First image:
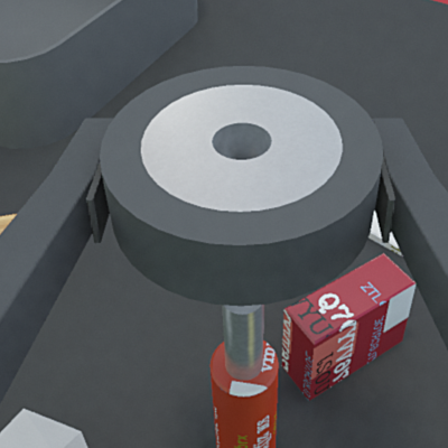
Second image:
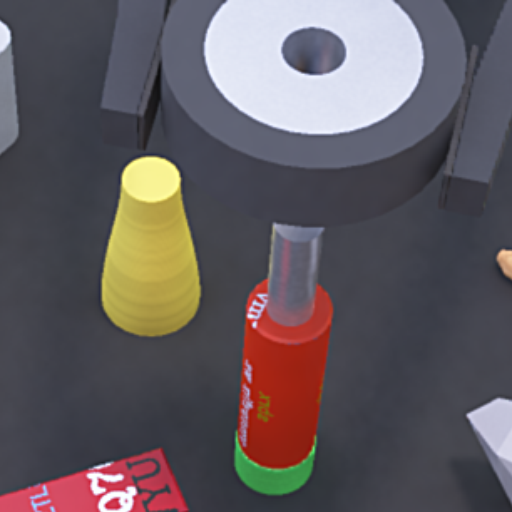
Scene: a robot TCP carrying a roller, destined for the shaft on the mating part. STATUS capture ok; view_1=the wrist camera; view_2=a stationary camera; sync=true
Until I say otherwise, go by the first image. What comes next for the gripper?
It's lined up and straight, so slide it straight on.
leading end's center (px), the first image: [243, 202]
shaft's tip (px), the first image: [242, 296]
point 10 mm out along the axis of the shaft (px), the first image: [242, 266]
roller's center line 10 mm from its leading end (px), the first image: [242, 163]
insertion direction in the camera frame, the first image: [0.00, 0.78, 0.63]
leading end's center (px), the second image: [307, 115]
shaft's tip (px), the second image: [299, 222]
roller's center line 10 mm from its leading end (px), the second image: [311, 73]
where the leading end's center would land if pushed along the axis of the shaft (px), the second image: [296, 222]
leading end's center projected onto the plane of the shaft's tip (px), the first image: [244, 295]
